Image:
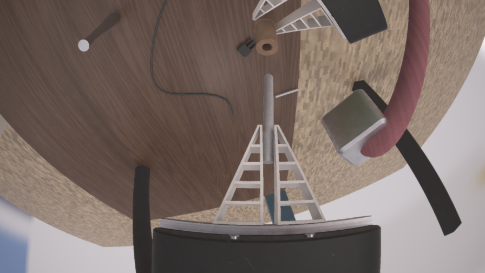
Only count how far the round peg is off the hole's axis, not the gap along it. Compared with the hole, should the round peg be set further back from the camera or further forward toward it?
Further forward
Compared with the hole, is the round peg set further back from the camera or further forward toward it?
Further back
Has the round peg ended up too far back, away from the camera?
Yes
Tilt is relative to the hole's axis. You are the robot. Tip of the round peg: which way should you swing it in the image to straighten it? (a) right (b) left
b
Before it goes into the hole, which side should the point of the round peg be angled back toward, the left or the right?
It should be angled back toward the left.
